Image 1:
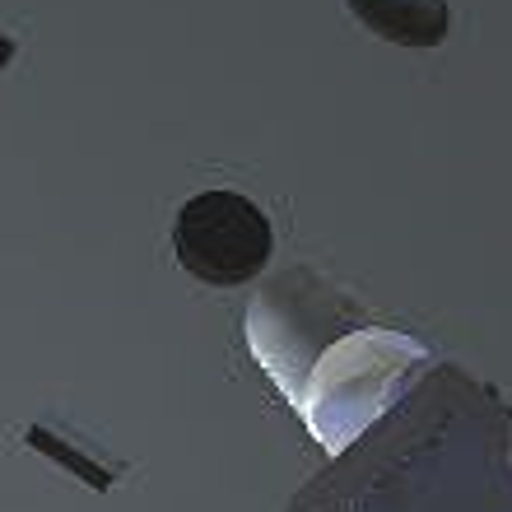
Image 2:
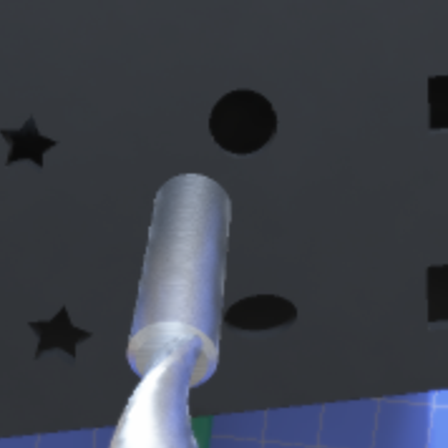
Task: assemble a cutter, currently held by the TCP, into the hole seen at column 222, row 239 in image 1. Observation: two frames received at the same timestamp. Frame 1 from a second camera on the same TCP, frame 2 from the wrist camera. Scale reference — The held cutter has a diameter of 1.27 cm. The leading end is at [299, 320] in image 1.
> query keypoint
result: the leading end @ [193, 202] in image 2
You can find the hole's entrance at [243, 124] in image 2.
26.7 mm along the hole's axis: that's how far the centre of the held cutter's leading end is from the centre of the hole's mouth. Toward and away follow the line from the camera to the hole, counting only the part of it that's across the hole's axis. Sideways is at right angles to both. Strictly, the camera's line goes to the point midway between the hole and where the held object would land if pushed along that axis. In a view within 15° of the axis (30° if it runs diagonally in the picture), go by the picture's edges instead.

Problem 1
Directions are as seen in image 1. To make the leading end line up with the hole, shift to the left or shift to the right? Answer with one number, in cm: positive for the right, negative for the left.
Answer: -1.23
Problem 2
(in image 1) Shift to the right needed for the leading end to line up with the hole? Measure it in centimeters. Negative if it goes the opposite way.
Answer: -1.23
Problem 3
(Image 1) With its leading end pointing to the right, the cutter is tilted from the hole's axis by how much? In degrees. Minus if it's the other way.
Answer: -11.3
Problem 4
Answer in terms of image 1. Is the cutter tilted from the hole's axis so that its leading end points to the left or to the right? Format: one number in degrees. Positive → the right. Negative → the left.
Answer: -11.3
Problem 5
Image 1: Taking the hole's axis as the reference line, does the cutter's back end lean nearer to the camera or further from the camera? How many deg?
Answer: 18.8° nearer
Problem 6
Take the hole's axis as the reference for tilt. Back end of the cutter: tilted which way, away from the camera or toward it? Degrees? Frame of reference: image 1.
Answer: Toward the camera, 18.8°
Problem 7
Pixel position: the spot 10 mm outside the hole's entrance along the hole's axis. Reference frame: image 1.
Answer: [207, 267]
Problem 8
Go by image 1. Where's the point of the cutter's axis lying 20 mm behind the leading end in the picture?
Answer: [333, 355]
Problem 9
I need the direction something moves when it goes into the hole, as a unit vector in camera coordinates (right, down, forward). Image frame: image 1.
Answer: [-0.07, -0.35, 0.94]
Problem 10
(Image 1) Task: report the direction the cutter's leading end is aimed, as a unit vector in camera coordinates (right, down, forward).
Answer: [-0.38, -0.13, 0.92]
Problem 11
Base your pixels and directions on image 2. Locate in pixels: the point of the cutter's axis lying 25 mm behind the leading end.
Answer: [181, 293]
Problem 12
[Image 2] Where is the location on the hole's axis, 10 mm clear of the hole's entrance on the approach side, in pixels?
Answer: [246, 131]
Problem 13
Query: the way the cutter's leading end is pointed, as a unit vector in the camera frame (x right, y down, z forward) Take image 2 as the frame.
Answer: [0.03, -0.66, 0.75]
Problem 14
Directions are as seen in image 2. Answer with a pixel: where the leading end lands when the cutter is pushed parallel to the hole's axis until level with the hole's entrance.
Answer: [191, 174]
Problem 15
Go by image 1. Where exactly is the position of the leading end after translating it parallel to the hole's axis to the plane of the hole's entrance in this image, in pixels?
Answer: [327, 237]
